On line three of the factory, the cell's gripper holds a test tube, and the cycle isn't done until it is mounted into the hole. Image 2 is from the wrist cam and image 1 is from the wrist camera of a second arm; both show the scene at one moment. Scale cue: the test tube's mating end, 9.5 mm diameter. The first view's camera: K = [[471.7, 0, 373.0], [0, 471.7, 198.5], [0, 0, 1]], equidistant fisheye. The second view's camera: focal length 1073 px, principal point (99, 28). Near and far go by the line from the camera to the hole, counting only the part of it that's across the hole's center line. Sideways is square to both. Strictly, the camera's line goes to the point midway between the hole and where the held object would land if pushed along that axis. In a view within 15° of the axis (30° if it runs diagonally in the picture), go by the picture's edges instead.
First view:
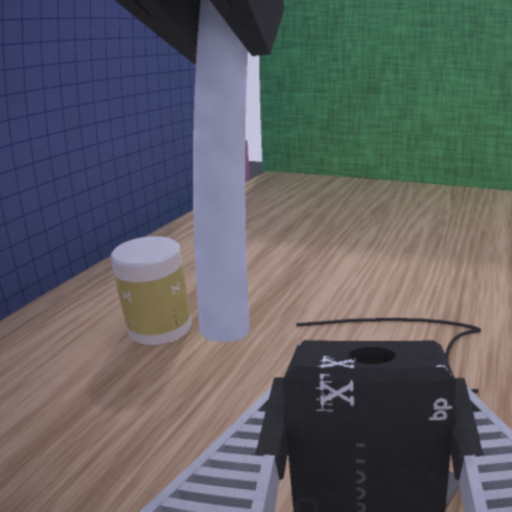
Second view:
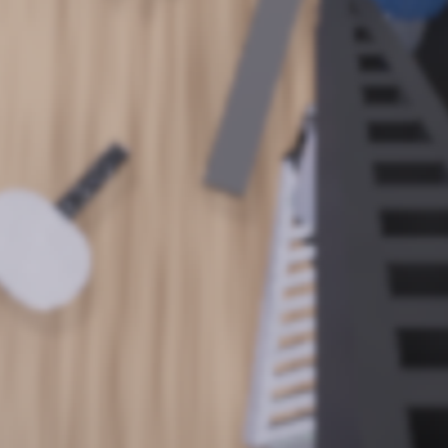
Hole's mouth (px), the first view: (371, 355)
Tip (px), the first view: (225, 334)
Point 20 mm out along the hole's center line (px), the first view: (372, 265)
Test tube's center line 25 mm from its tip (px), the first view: (219, 201)
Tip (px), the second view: (315, 204)
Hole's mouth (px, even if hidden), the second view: (411, 128)
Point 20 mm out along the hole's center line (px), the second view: (437, 76)
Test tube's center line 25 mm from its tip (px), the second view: (340, 140)
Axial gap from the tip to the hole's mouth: 9.1 mm
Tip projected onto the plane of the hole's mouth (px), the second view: (307, 224)
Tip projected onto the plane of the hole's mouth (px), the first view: (228, 377)
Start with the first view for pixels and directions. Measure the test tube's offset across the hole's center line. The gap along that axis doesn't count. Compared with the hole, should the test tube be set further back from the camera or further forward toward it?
Further back
